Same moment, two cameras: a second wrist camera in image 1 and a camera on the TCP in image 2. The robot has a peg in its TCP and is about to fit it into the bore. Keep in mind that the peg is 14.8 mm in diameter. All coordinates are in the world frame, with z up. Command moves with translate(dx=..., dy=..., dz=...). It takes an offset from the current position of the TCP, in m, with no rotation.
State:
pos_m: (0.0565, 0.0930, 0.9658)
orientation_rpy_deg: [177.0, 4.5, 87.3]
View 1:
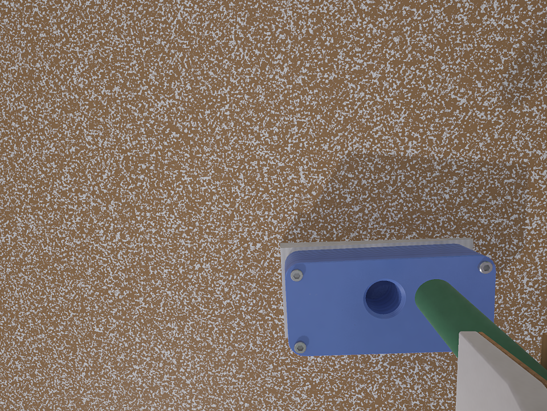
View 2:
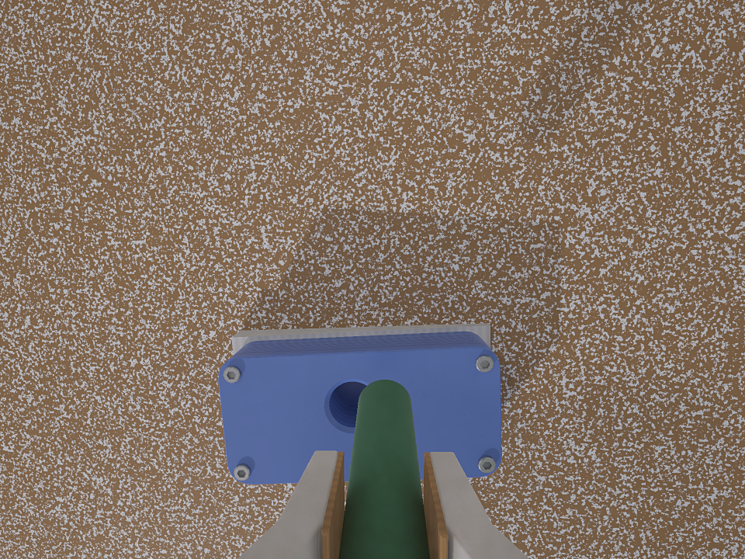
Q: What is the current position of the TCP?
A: (0.0565, 0.0930, 0.9658)

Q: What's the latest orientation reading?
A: [177.0, 4.5, 87.3]
